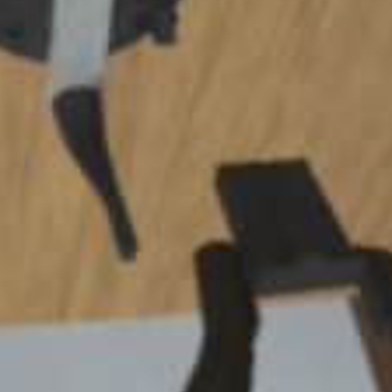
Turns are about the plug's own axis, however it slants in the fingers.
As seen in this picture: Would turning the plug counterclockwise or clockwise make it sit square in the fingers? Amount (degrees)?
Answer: 5° clockwise

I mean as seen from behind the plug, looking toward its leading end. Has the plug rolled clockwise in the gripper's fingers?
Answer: no
